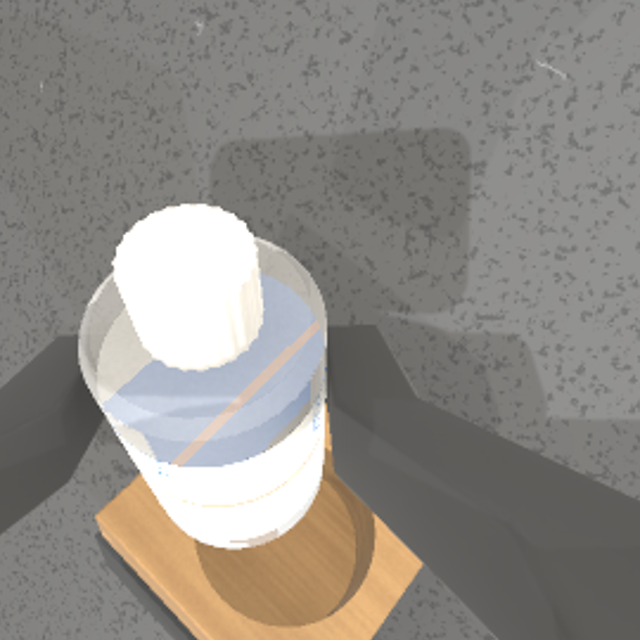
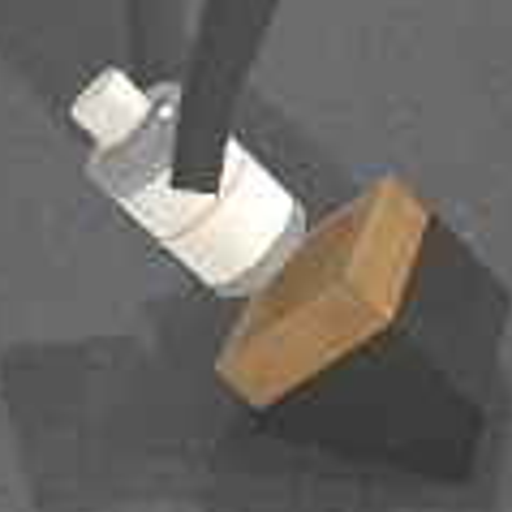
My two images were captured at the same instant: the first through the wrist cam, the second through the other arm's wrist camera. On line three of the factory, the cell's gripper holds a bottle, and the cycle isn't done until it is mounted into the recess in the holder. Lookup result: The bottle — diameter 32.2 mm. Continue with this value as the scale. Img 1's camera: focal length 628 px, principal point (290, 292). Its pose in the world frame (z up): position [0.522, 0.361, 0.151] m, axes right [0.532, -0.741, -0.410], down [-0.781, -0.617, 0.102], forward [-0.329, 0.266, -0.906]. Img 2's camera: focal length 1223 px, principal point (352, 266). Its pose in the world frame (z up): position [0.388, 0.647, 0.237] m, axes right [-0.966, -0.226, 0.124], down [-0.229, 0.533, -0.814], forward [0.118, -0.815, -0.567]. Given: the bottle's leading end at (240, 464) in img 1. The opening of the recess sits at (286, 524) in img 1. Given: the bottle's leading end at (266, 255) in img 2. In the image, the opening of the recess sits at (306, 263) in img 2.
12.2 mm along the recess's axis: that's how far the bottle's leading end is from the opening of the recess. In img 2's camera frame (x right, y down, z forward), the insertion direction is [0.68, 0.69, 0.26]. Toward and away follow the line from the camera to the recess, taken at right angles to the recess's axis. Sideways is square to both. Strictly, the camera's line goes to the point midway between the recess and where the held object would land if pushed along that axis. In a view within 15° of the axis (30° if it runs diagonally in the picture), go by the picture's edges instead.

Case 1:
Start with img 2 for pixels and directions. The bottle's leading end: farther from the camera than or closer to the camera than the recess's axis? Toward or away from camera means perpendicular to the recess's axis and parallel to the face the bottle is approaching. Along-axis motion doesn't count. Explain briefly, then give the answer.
Img 2: leading end at (266, 255), recess at (306, 263)
Img 1: leading end at (240, 464), recess at (286, 524)
Let g be the gap along the axis, d the offset away from img 2's camera, and s the offset downward in img 2
s ≈ 6.5 mm
In img 2 it looks 9.1 mm out along the axis: 0.97 g + 0.23 d = 9.1
In img 1 it looks -13.5 mm across the axis (right is positive): 0.9 d - 0.43 s = -13.5
Solving: g = 12.2 mm, d = -11.9 mm
So: closer
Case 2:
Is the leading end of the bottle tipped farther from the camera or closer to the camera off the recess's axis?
farther
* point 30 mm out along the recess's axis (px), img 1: (313, 480)
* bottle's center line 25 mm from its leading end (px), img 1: (225, 408)
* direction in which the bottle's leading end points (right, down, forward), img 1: [0.03, 0.59, 0.81]
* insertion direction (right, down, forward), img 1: [-0.16, 0.55, 0.82]
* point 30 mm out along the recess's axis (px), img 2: (232, 188)
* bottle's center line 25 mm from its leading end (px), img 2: (202, 195)
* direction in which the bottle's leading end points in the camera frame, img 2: [0.64, 0.63, 0.44]
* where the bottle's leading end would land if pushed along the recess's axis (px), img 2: (297, 286)
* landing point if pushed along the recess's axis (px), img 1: (234, 483)
